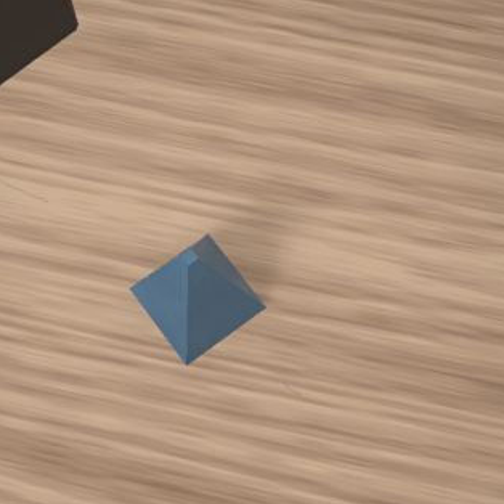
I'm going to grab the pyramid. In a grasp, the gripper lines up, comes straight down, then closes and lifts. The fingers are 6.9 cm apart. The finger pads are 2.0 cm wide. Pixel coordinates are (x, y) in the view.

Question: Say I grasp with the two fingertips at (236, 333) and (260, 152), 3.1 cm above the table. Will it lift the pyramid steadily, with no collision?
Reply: No.
